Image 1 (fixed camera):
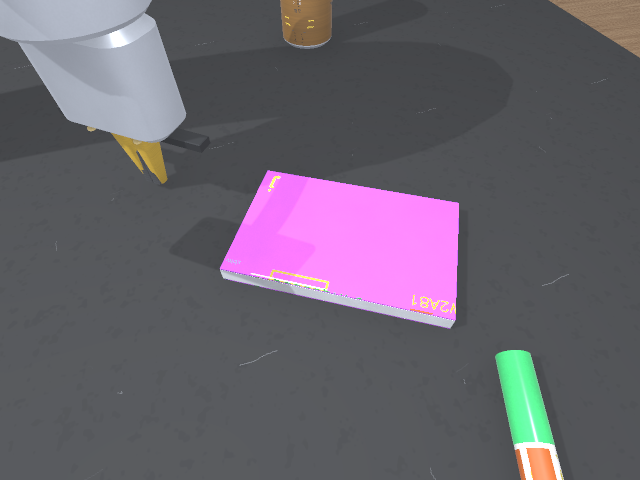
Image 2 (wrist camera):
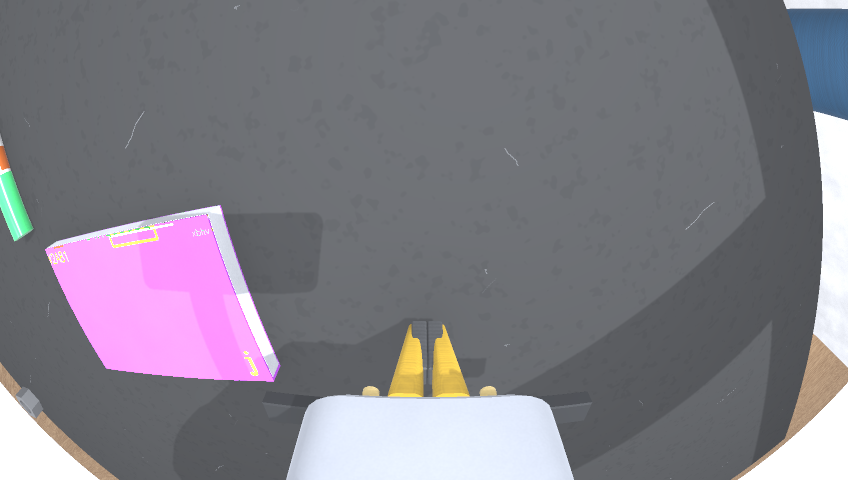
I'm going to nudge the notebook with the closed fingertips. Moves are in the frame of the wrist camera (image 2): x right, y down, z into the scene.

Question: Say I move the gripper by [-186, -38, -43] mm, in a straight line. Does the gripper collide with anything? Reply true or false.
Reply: false

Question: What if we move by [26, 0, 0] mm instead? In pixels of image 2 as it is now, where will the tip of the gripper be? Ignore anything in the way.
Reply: [487, 327]
